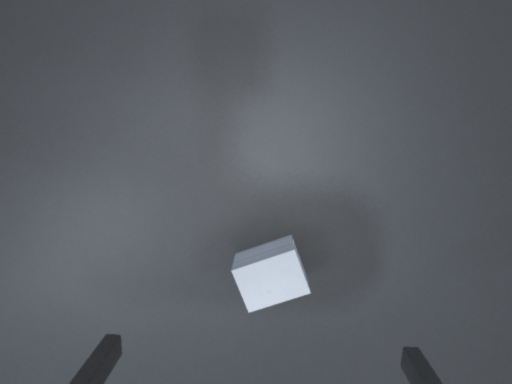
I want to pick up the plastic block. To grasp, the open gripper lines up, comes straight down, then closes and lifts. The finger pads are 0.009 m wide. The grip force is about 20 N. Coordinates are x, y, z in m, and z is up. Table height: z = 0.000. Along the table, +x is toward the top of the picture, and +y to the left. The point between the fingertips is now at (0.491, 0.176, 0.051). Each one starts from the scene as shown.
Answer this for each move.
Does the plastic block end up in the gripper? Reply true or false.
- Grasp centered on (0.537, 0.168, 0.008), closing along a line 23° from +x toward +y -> false
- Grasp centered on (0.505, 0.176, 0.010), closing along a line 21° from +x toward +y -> true
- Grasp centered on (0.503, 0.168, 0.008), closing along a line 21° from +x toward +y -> true
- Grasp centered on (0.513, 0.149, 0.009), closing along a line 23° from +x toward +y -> false
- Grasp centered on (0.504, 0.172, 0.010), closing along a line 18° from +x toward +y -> true
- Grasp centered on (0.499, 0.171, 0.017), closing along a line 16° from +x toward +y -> true
